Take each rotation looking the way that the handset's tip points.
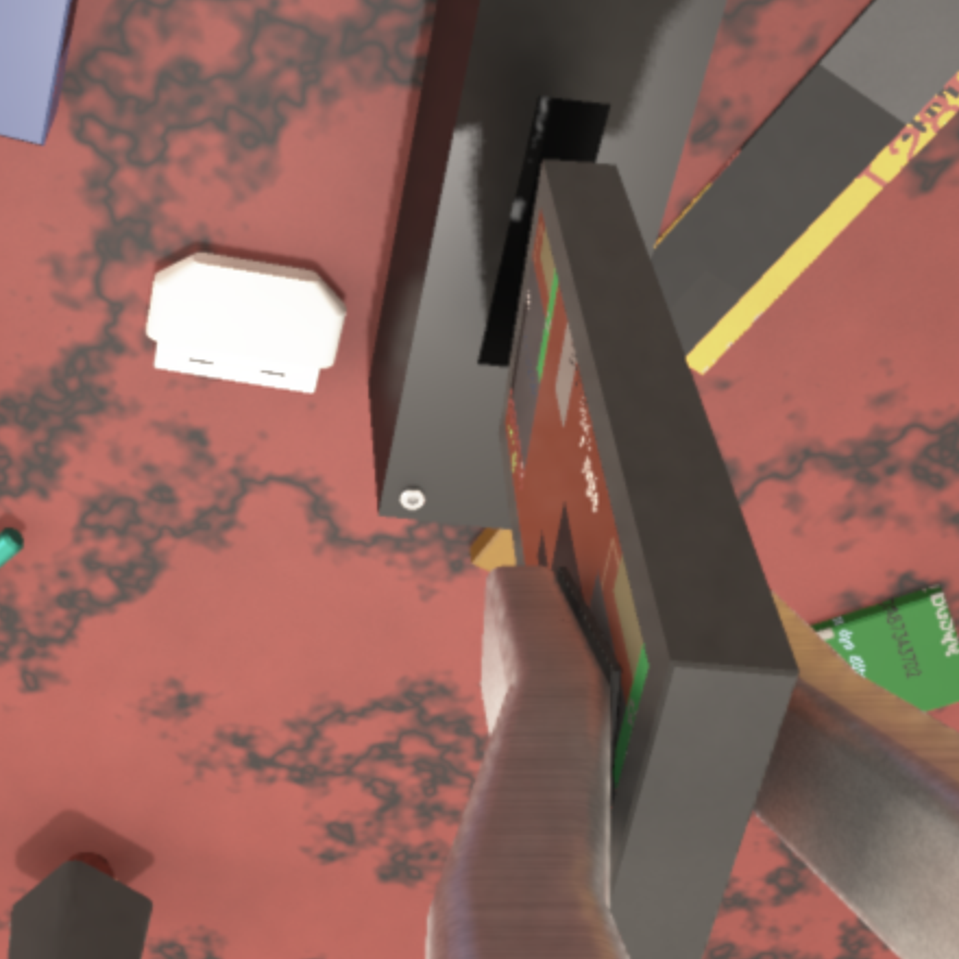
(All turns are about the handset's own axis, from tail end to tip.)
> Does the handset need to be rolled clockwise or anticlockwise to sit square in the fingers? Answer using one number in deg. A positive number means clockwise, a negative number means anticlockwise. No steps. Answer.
-2.1
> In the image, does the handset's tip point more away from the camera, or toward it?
Away
